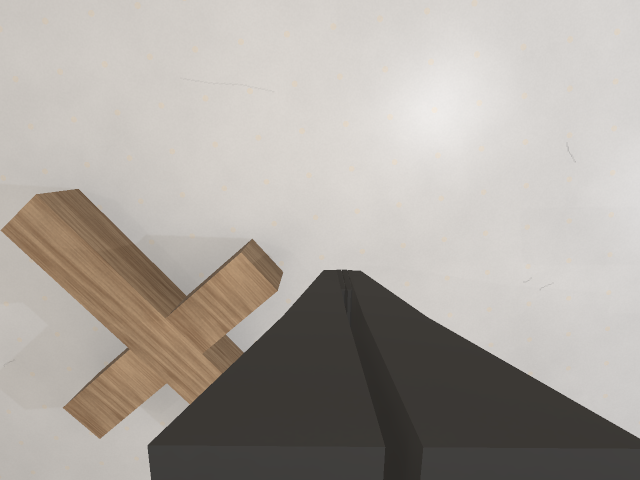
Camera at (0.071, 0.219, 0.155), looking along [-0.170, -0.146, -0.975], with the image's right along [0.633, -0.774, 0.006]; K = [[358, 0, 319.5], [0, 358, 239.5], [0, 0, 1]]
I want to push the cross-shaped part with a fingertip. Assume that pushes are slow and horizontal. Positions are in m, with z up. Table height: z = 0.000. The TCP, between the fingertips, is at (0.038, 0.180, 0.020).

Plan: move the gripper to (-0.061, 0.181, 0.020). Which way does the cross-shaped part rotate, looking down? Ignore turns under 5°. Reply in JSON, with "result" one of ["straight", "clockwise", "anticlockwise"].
{"result": "clockwise"}

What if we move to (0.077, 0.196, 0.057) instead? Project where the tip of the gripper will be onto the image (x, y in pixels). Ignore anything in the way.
(397, 196)
